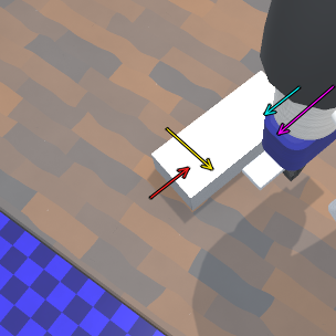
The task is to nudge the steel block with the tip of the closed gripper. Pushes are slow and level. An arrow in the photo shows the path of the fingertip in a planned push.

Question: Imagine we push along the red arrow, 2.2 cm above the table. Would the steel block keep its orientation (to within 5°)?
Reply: Yes

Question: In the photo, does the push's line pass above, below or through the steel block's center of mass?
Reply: Through it

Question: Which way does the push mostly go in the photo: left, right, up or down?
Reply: right

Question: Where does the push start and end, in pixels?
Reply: From [150, 197] to [188, 168]
